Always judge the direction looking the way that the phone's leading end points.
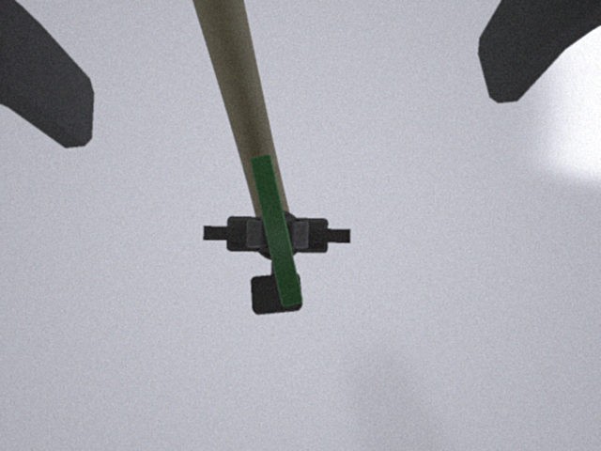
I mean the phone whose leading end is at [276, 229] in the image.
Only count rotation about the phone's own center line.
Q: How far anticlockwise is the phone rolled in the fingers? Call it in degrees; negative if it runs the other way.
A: -14
